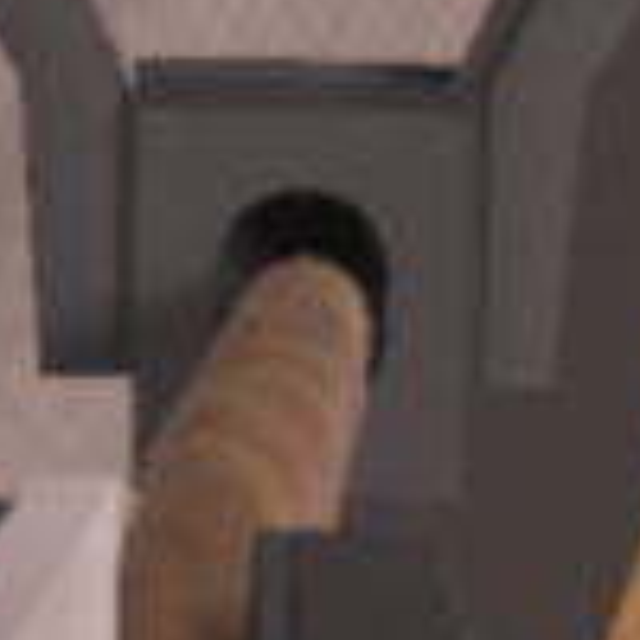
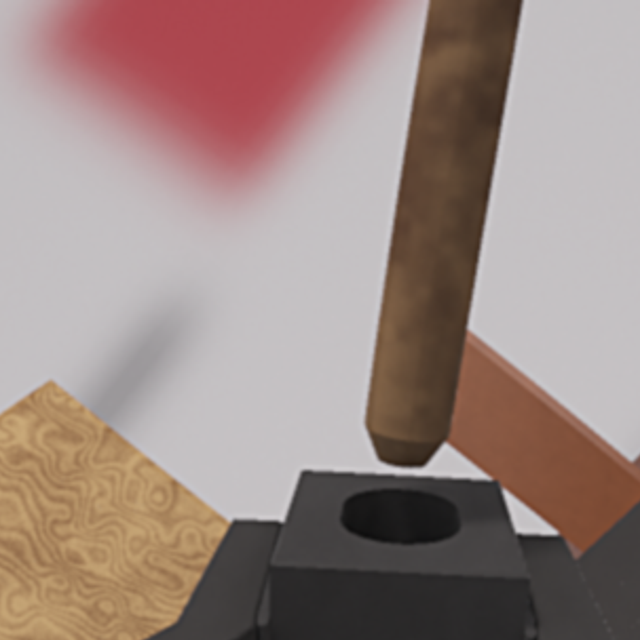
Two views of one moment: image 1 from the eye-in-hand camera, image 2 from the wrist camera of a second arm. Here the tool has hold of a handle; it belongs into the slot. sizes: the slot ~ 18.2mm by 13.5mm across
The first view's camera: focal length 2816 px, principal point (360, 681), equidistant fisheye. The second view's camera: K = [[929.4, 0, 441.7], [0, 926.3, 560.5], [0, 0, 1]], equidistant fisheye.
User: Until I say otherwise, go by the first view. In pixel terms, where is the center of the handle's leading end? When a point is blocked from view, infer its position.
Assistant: (305, 347)

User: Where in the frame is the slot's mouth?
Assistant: (301, 304)

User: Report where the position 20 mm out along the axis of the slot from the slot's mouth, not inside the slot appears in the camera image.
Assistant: (307, 344)

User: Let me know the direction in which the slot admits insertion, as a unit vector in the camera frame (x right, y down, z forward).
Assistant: [-0.04, -0.27, 0.96]

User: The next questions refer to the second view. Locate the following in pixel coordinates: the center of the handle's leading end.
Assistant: (401, 456)

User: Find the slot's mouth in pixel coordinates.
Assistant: (400, 514)

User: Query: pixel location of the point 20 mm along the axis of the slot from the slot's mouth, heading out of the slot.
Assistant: (411, 341)

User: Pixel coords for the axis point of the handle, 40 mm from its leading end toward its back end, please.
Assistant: (457, 104)

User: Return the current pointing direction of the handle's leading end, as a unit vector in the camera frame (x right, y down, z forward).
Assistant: [-0.16, 0.91, 0.39]

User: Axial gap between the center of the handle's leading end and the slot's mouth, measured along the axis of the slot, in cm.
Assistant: 0.62 cm

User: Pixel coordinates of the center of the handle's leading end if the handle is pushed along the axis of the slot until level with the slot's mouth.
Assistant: (398, 507)

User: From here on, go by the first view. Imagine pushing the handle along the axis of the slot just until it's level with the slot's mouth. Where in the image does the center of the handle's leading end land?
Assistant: (303, 334)

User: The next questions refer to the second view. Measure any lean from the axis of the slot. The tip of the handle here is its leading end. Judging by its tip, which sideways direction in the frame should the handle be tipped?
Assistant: Right

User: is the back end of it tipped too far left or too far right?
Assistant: right

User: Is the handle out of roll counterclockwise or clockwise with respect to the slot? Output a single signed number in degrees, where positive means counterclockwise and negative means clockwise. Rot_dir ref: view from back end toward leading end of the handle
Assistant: -0.6

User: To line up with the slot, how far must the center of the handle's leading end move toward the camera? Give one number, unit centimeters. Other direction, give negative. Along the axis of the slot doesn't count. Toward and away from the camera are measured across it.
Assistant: 0.24

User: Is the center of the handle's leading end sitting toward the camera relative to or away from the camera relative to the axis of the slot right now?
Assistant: Away

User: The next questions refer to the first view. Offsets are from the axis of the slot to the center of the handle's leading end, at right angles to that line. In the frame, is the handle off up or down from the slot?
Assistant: down

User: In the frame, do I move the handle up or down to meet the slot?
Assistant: up
